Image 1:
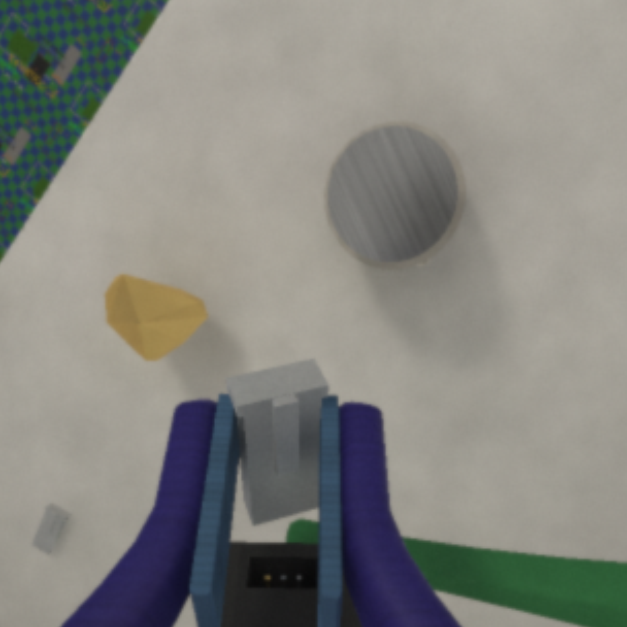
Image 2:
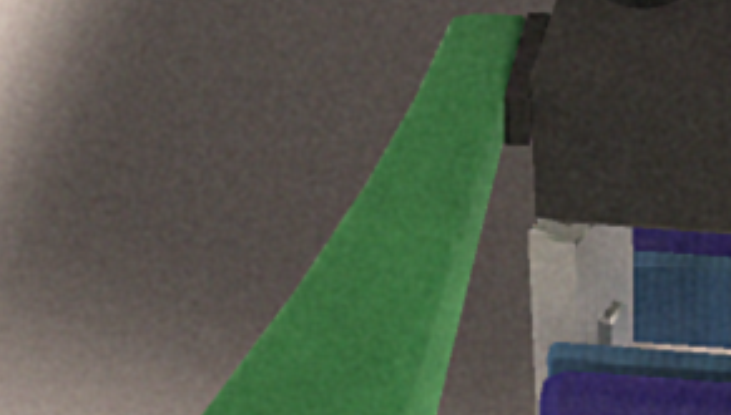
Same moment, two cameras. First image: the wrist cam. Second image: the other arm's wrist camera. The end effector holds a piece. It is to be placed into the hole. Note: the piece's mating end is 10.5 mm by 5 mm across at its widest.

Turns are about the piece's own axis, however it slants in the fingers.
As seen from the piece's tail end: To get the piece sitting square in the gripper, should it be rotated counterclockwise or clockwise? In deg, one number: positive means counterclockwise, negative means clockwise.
-20
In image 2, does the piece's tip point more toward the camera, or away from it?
Toward
